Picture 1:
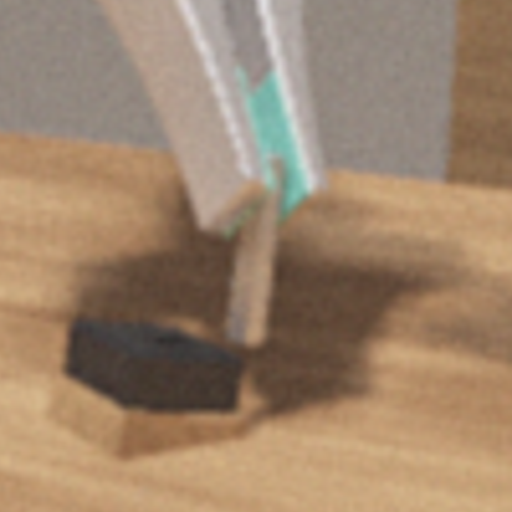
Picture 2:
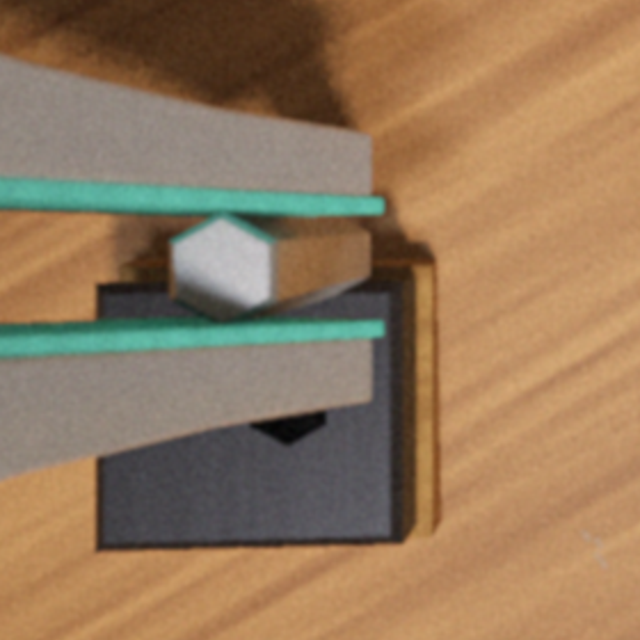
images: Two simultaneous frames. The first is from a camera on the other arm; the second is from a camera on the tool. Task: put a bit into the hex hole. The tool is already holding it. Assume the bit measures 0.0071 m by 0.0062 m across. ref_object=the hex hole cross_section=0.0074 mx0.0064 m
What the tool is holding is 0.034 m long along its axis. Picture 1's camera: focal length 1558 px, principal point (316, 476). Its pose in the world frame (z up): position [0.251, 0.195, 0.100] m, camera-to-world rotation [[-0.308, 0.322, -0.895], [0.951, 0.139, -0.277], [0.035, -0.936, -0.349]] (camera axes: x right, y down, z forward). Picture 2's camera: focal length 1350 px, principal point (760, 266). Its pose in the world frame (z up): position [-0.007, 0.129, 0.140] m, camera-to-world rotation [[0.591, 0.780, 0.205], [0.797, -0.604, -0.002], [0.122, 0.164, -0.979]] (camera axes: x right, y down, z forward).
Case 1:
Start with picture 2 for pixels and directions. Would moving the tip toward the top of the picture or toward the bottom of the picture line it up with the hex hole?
down
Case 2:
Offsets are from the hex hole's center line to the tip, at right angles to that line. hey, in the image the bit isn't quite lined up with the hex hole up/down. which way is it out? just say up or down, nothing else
up
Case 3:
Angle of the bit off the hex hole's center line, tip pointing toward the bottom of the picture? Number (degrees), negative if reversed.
-2
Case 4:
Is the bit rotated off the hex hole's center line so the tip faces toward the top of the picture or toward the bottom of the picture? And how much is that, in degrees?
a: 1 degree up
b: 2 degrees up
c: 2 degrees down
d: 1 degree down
b
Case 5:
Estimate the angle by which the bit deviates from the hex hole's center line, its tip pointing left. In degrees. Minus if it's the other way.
0
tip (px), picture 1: (244, 341)
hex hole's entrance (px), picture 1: (171, 341)
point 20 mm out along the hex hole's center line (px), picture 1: (187, 230)
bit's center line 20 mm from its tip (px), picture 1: (257, 232)
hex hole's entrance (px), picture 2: (287, 403)
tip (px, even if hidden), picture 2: (333, 253)
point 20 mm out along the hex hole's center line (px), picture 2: (224, 432)
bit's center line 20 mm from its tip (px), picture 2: (277, 262)
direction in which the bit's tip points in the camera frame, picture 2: [-0.12, -0.04, 0.99]
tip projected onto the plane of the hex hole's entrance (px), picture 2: (336, 254)
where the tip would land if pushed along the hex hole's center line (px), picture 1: (242, 349)
